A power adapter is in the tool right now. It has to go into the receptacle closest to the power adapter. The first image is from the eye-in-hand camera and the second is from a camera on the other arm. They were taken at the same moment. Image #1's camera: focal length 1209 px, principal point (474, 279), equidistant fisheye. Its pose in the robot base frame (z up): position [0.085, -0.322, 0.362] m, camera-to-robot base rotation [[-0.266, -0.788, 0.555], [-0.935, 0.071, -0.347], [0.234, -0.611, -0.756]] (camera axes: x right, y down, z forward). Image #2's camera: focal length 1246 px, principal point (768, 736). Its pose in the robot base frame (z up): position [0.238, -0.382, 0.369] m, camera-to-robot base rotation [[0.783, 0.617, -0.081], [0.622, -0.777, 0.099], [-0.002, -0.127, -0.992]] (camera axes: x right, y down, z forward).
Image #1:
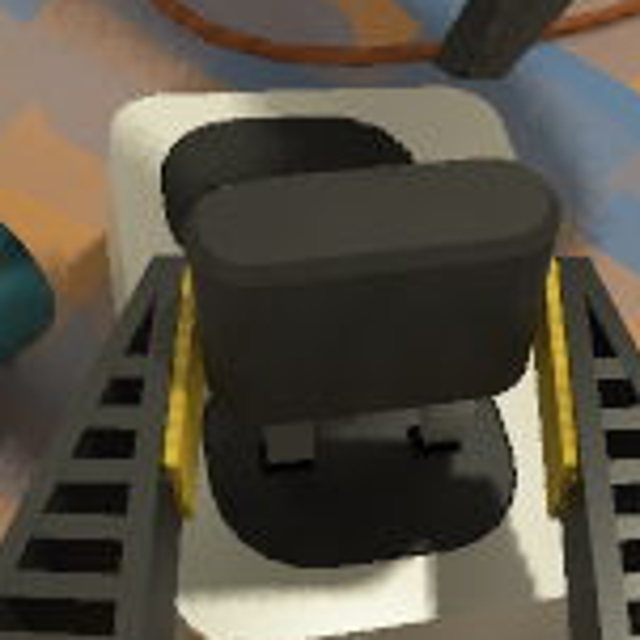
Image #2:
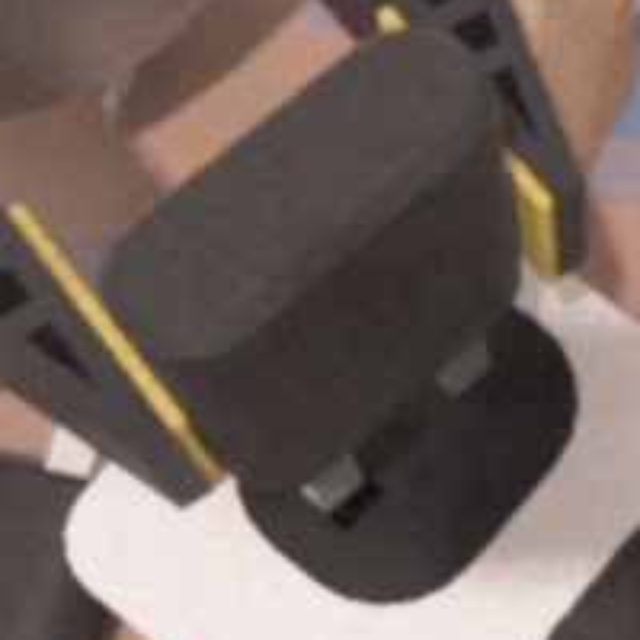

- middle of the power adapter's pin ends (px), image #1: (366, 440)
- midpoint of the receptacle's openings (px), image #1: (360, 448)
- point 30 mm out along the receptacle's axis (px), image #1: (399, 326)
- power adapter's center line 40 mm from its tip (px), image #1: (373, 263)
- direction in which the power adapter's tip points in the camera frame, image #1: [-0.09, 0.62, 0.78]
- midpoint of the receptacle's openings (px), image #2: (406, 433)
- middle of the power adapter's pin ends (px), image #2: (399, 429)
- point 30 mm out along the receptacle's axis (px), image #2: (324, 327)
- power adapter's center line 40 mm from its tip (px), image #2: (325, 239)
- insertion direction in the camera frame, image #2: [0.00, 0.13, 0.99]
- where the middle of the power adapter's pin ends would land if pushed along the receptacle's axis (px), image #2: (404, 435)
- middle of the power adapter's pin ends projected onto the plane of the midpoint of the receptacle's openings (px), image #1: (364, 448)
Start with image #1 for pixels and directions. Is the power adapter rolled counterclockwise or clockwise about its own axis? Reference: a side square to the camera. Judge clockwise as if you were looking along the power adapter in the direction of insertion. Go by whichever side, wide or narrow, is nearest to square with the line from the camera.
counterclockwise
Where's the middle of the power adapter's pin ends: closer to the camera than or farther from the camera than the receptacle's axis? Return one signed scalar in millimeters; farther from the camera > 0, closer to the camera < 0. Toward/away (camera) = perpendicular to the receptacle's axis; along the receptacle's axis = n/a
0.2
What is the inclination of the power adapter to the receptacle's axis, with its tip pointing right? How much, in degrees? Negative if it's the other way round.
7.9
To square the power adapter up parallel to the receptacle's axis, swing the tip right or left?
left
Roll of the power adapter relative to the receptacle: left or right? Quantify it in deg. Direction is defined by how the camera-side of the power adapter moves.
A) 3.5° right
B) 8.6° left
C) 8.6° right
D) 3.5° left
D
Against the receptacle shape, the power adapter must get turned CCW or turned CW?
CCW
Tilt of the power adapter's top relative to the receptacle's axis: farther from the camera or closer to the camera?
closer
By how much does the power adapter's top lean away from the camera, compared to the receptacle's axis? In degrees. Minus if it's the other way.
-2.5
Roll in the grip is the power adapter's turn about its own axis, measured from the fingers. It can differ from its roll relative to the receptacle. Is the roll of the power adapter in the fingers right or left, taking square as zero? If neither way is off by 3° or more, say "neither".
right
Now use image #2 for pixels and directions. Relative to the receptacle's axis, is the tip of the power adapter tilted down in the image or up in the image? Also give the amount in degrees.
down, 5.4°
